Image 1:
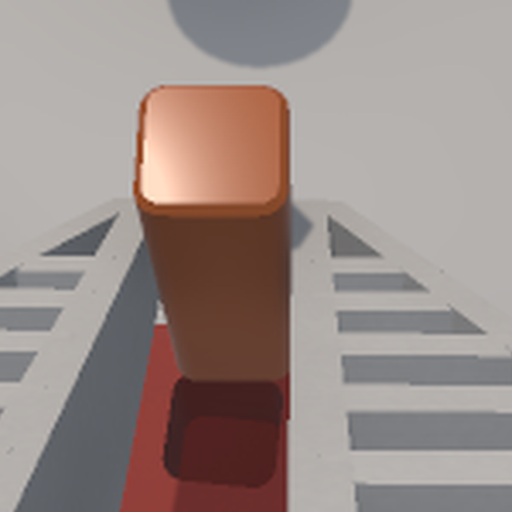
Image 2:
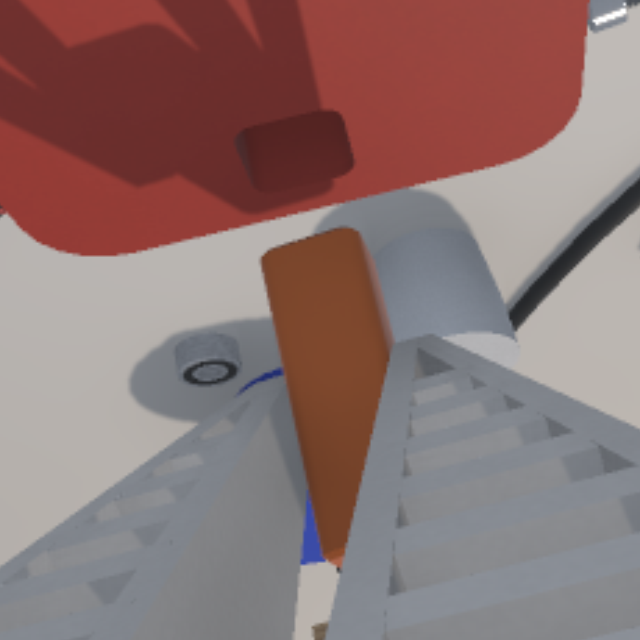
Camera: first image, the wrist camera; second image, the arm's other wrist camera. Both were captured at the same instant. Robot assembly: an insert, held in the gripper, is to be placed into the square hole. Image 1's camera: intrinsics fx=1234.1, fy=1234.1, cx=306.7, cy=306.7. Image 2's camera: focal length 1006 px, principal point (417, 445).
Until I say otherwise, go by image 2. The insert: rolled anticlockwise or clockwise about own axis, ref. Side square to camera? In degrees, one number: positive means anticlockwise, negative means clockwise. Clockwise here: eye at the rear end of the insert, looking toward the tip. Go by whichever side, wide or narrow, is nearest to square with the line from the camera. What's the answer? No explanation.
+10
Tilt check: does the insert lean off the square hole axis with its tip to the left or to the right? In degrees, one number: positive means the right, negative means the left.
-1
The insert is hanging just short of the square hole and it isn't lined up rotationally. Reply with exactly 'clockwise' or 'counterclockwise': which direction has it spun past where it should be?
counterclockwise
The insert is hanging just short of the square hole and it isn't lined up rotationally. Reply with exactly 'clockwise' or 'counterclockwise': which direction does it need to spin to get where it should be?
clockwise
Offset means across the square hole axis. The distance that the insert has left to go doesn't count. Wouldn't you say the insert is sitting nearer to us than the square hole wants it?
No
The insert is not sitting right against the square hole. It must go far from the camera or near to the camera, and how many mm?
Near to the camera, by 9.1 mm.
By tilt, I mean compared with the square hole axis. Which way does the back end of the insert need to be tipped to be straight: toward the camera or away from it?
The back end needs to be tipped toward the camera.
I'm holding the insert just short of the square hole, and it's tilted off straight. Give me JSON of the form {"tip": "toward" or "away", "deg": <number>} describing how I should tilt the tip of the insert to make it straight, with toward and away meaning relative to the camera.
{"tip": "away", "deg": 3}
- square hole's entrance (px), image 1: (223, 429)
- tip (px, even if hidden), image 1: (236, 330)
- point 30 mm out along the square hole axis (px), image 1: (207, 342)
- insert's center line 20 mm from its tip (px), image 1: (225, 248)
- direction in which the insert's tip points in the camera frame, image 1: [0.00, 0.41, 0.91]
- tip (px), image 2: (318, 258)
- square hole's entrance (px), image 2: (296, 153)
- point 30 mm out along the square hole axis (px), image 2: (341, 374)
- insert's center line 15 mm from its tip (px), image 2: (343, 365)
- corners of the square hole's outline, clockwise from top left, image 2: (228, 131), (340, 104), (357, 172), (257, 197)
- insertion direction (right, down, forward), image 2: [-0.21, -0.91, 0.35]
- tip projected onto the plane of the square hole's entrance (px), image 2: (305, 197)
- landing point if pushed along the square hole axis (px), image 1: (239, 356)
